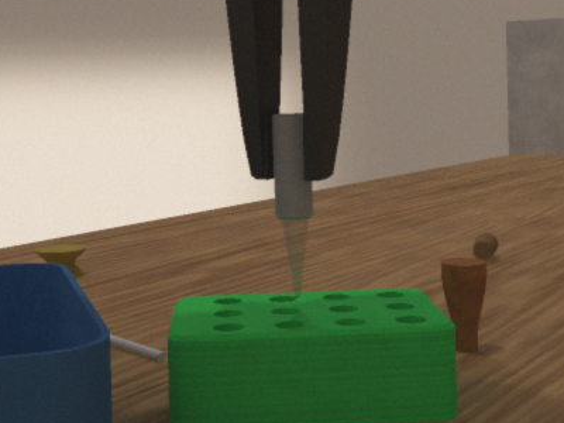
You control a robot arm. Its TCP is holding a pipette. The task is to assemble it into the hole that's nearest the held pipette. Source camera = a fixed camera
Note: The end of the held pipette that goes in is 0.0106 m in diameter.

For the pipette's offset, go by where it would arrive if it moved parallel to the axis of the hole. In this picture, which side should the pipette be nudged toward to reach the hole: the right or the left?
It should be nudged toward the left.
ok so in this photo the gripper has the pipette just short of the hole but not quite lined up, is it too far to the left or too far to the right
too far to the right
